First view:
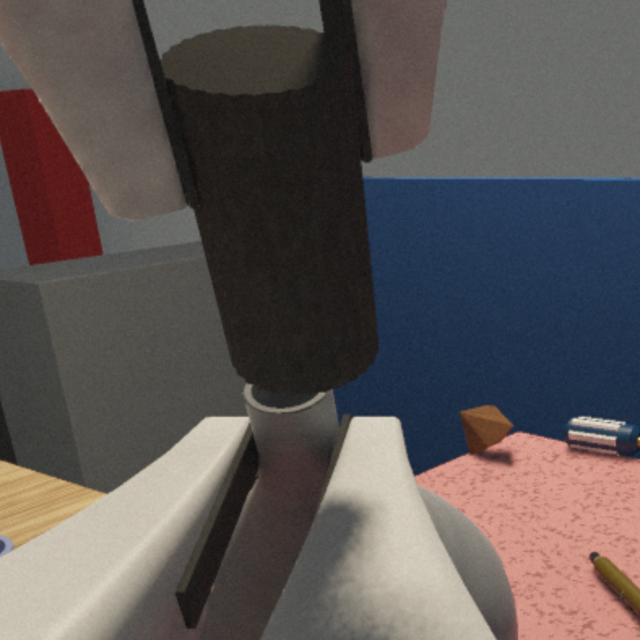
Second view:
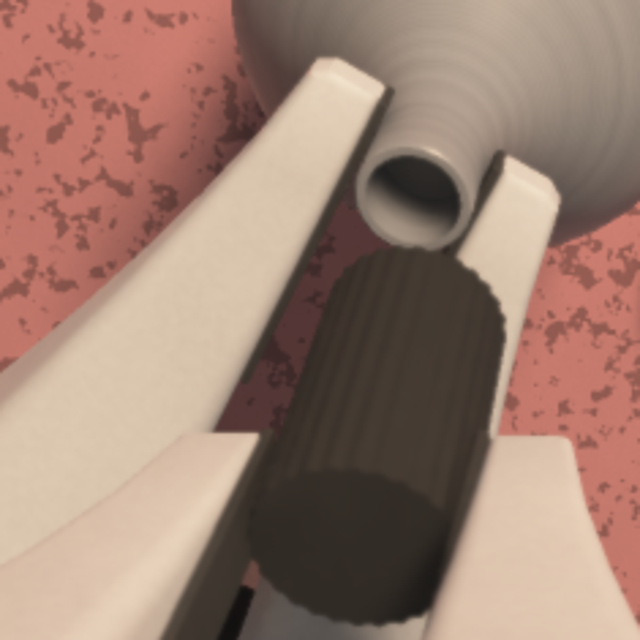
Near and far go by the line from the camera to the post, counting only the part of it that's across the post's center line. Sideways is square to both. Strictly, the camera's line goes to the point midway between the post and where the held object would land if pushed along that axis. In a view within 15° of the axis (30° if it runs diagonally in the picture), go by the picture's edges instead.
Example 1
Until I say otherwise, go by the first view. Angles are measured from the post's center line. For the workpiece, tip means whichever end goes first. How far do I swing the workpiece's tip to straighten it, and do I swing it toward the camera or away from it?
3°, toward the camera
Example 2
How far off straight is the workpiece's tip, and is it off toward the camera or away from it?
3°, away from the camera
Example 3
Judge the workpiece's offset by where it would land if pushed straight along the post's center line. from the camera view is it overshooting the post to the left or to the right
to the right
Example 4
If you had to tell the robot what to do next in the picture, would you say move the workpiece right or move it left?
I'd say move it left.
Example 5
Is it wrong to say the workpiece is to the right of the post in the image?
No
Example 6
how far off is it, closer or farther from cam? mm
closer, 6.7 mm
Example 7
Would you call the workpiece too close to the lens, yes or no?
Yes
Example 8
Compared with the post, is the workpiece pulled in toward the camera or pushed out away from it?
Pulled in
